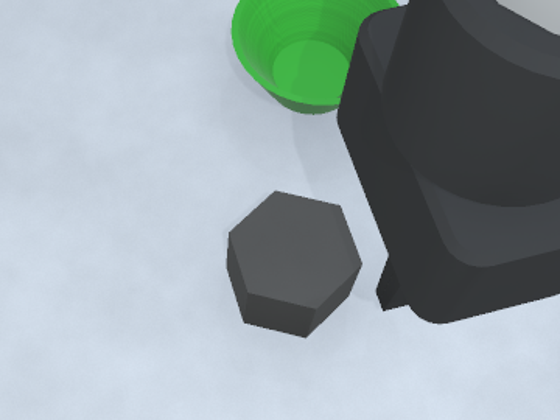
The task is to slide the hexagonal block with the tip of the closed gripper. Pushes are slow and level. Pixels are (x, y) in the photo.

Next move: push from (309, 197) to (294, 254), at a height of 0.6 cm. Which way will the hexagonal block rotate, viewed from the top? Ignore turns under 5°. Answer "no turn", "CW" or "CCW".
no turn
